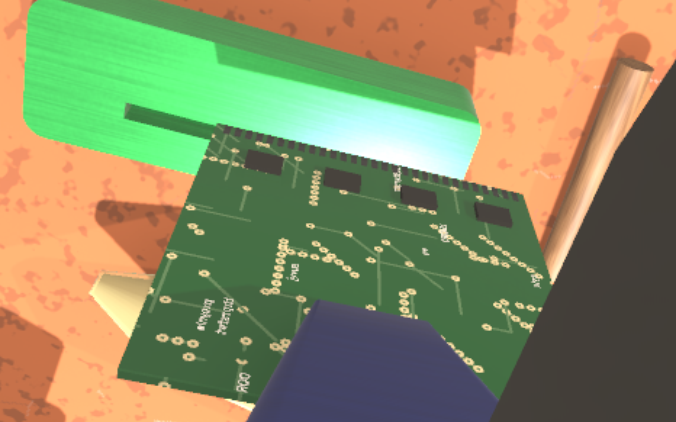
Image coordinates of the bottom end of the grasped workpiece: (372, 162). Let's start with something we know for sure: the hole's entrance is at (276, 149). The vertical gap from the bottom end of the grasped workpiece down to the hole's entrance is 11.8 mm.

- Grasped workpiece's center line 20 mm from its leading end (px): (372, 214)
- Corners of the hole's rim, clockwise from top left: (125, 102), (423, 178), (417, 193), (123, 118)
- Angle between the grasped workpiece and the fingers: 0.5°
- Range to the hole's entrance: 16.7 cm
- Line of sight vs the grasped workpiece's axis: 26.0°
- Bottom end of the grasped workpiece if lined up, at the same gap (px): (271, 175)

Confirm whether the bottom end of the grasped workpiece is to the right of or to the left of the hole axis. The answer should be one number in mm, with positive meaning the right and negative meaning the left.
+19

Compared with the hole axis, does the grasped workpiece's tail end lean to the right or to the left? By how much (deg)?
Left, 0.5°

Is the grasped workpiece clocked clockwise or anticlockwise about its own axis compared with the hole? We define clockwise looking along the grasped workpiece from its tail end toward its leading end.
Anticlockwise

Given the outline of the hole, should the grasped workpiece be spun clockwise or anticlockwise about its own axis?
Clockwise

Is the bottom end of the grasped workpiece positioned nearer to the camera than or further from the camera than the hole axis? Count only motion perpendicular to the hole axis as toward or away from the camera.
Nearer

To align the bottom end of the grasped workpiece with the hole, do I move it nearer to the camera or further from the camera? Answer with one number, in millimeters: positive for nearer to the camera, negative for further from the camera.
-5
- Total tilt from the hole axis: 0.5°
